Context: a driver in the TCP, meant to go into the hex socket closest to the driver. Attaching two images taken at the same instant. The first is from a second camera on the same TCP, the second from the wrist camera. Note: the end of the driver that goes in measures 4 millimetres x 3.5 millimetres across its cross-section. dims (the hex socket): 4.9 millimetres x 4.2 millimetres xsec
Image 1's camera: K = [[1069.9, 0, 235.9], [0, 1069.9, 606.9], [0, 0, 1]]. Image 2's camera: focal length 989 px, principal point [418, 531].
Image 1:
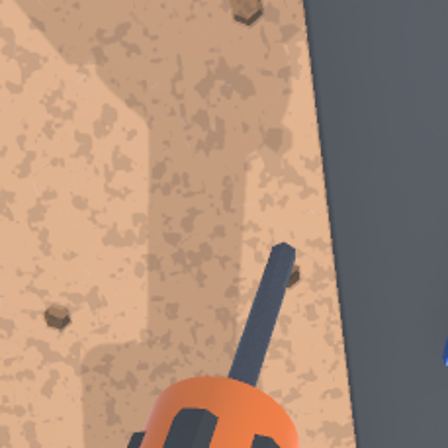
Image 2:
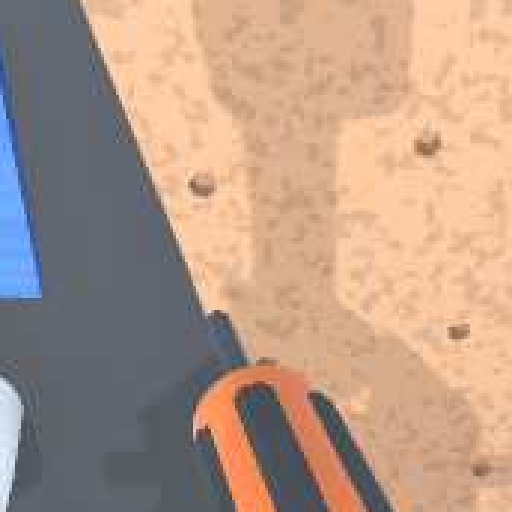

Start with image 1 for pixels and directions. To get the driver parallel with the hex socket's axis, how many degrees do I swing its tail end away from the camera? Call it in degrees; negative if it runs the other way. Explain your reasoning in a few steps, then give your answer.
Leading end at [284, 252]
30 mm back along its center line: [241, 383]
If it were straight, that would be at [300, 343]
The difference has a component of 33.1 px away from the camera
At about 6.91 px/mm, that's 33.1 / 6.91 = 4.8 mm
Its tail end leans asin(4.8 / 30) = 9° that way, so its leading end points towards the camera
Answer: -9
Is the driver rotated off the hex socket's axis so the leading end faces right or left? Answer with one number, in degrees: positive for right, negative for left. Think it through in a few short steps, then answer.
Leading end at [284, 252]
30 mm back along its center line: [241, 383]
If it were straight, that would be at [300, 343]
The difference has a component of 66.9 px left
At about 7.63 px/mm, that's 66.9 / 7.63 = 8.8 mm
Its tail end leans asin(8.8 / 30) = 17° that way, so its leading end points right
Answer: 17
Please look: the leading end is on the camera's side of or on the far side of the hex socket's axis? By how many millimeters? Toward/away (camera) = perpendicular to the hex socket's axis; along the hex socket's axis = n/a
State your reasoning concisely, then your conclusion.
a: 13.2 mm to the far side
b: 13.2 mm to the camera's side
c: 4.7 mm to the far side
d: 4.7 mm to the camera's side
Image 1: leading end at [284, 252], hex socket at [287, 275]
Image 2: leading end at [217, 319], hex socket at [202, 187]
Let g be the gap along the axis, d the offset away from image 1's camera, and s the offset to the right in image 1
s ≈ 0.2 mm
In image 1 it looks -3.4 mm out along the axis: 0.4 g + 0.92 d = -3.4
In image 2 it looks 21.0 mm out along the axis: 0.5 g - 0.76 d + 0.41 s = 21.0
Solving: g = 21.8 mm, d = -13.2 mm
Answer: b
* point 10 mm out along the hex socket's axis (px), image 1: [291, 300]
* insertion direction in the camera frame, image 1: [-0.04, -0.64, 0.76]
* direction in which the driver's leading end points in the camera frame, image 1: [0.22, -0.78, 0.59]
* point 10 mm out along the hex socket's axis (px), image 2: [197, 217]
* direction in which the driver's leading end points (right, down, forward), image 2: [-0.31, -0.55, 0.77]
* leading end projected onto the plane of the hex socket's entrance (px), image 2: [226, 249]
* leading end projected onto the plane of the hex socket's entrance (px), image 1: [274, 201]
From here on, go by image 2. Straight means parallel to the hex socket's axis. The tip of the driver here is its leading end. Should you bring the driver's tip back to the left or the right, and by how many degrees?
The right, 11°
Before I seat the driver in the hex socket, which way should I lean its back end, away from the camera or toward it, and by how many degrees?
Away from the camera, by 16 degrees.
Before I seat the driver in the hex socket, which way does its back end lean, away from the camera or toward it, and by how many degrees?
Toward the camera, by 16 degrees.
